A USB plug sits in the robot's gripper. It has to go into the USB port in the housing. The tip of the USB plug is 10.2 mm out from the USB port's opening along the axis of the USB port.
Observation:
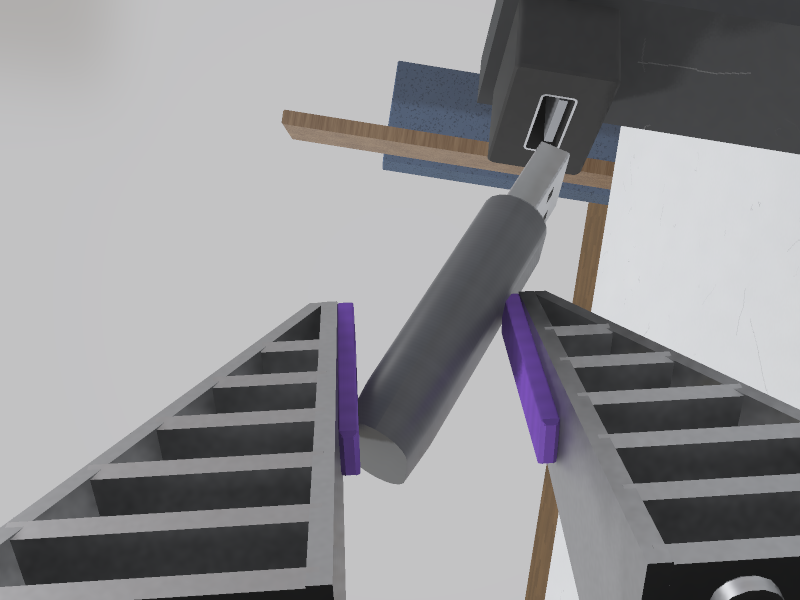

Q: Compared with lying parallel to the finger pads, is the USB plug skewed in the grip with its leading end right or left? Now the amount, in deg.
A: Right, 33°
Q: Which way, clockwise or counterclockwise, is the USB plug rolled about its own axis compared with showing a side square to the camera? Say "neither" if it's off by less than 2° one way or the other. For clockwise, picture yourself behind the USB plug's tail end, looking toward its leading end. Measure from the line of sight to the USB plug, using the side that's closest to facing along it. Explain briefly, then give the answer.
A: Across its leading end, its midline runs from (535, 167) to (563, 180)
Square to the camera, that would run from (535, 165) to (562, 181)
So it's rolled about 12° counterclockwise
=> Counterclockwise
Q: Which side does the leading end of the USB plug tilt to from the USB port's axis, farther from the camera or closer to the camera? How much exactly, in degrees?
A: Farther, 6°
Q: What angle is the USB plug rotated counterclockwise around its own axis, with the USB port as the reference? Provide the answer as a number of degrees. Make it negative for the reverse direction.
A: 5
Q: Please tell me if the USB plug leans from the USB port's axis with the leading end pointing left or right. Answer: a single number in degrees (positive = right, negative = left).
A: 22
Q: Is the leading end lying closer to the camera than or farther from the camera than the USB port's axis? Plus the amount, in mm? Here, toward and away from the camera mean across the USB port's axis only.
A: Closer, 1.1 mm
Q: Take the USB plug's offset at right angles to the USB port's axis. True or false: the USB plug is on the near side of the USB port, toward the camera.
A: True
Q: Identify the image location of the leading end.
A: (549, 173)
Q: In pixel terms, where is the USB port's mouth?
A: (549, 124)
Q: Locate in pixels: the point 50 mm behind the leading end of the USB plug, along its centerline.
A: (375, 452)
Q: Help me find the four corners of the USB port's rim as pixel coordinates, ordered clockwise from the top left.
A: (543, 95), (575, 100), (555, 152), (525, 147)
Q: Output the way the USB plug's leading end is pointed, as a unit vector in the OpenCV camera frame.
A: [0.49, -0.73, 0.48]
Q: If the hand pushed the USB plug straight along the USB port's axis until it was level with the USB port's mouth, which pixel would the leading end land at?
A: (551, 119)
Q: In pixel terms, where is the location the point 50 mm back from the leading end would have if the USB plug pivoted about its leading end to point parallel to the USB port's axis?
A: (533, 510)
